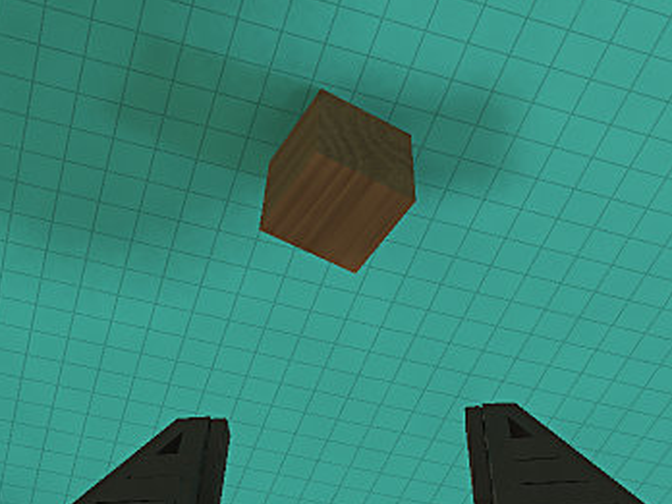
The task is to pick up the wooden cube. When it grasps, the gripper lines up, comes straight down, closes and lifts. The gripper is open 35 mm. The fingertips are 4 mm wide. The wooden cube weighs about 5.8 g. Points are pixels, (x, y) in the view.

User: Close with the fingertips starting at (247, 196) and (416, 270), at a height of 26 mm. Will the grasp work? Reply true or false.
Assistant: false
